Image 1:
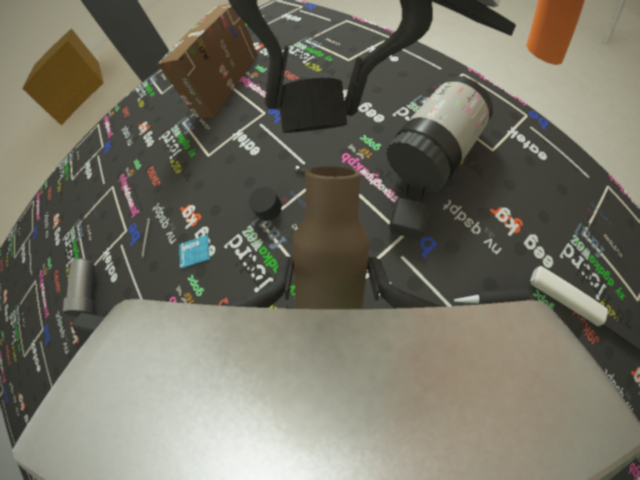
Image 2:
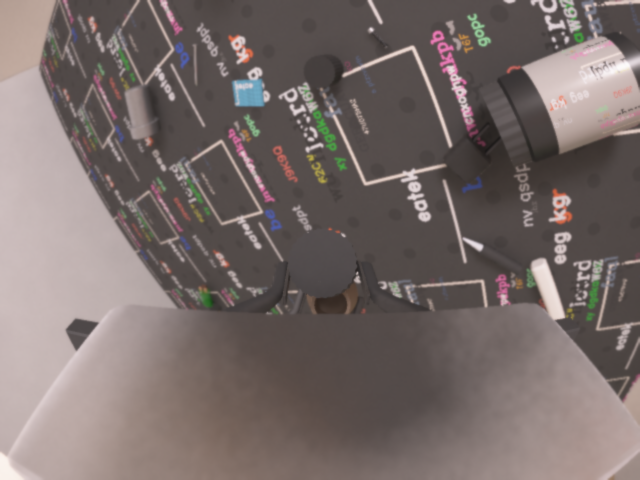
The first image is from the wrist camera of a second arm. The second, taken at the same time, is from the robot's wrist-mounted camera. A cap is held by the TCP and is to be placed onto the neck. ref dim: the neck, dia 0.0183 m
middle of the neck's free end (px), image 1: (333, 171)
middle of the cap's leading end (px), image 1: (315, 128)
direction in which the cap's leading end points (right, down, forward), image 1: [0.12, 0.94, 0.31]
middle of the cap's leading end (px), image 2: (327, 266)
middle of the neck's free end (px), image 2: (330, 305)
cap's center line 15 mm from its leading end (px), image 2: (322, 263)
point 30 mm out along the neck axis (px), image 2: (328, 323)
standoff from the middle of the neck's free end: 13.0 mm
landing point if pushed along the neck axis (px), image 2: (329, 264)
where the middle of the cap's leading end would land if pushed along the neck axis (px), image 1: (314, 161)
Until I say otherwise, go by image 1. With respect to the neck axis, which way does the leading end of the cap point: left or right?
right
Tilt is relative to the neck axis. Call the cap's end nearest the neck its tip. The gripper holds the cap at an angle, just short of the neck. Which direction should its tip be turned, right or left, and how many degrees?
Left, 7.6 degrees
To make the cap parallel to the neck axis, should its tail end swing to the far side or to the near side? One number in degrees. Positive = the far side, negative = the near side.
-7.6
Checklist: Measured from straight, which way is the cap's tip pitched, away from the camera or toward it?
The tip is pitched 7.6° toward the camera.
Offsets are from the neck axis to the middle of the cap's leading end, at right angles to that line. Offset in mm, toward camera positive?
-17.6 mm
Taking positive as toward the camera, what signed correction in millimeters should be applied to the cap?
+17.6 mm
